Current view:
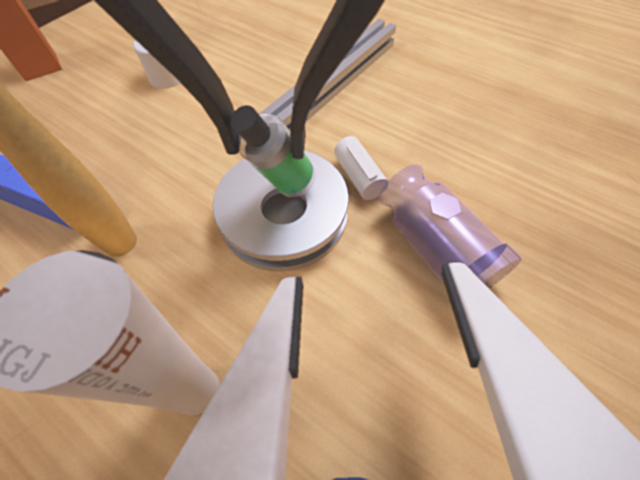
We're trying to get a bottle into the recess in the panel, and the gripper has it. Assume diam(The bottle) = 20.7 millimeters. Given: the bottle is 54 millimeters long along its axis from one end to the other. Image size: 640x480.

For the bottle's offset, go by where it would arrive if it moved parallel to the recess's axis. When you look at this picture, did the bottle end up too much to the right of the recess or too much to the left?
right
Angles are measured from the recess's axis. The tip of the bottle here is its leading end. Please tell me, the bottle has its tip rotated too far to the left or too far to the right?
Too far to the right.
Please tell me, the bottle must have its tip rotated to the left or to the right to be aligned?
To the left.
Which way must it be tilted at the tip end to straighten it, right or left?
left
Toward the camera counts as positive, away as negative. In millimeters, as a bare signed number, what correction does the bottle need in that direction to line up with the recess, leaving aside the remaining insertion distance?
11.2
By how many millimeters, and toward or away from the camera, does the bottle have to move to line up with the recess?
11.2 mm toward the camera.
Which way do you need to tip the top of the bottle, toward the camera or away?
away
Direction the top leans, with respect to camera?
Toward the camera.
